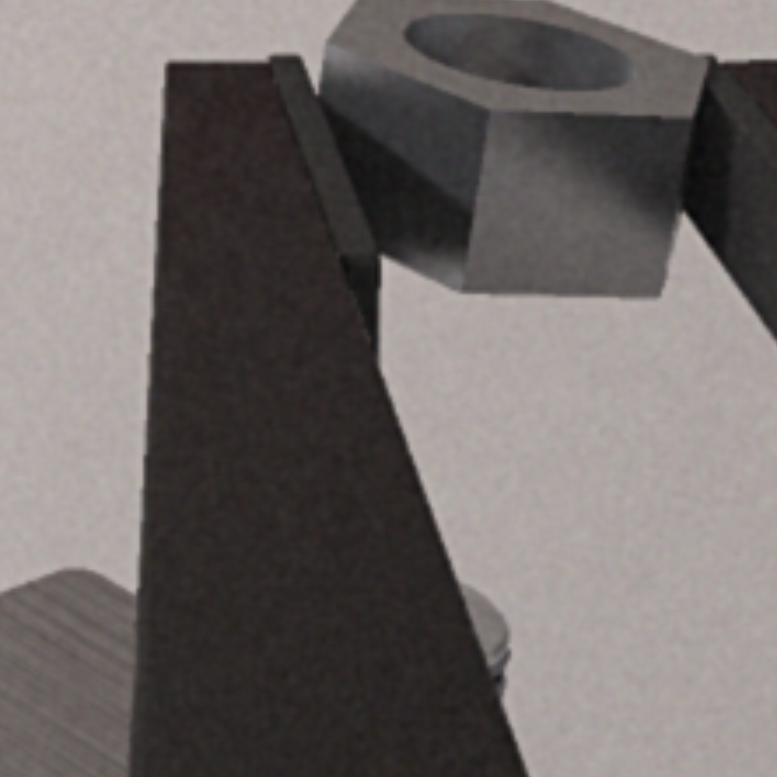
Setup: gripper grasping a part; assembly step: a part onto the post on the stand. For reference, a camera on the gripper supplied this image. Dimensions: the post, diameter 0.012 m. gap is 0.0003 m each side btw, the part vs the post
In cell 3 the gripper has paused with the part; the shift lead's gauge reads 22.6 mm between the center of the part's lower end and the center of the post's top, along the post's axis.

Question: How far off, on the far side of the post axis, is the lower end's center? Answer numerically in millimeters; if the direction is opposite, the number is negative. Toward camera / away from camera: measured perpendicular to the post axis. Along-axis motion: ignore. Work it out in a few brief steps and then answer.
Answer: Lower end at x=491, y=227, post at x=406, y=612
Gap along the axis ≈ 22.6 mm
Pushed straight on, it lands at x=446, y=602
Its miss has a component of 17.1 px further from the camera
Scale that way ≈ 8.51 px/mm
Offset = 17.1 / 8.51 = 2.0 mm
Answer: 2.0
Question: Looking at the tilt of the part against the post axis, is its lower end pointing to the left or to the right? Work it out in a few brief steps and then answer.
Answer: Lower end at x=491, y=227
10 mm back along its center line: x=519, y=54
If it were straight, that would be at x=512, y=54
The difference has a component of 7.2 px to the right
At about 18.96 px/mm, that's 7.2 / 18.96 = 0.4 mm
Its rear end leans asin(0.4 / 10) = 2° that way, so its lower end points to the left
Answer: left
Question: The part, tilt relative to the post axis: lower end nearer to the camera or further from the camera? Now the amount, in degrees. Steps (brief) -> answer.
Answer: Lower end at x=491, y=227
10 mm back along its center line: x=519, y=54
If it were straight, that would be at x=512, y=54
The difference has a component of 0.9 px further from the camera
At about 5.67 px/mm, that's 0.9 / 5.67 = 0.2 mm
Its rear end leans asin(0.2 / 10) = 1° that way, so its lower end points nearer to the camera
Answer: 1° nearer
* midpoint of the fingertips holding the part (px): x=487, y=126
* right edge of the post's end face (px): x=510, y=630
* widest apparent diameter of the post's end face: 210 px
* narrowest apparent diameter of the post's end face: 98 px
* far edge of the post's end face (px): x=412, y=565
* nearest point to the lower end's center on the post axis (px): x=450, y=234
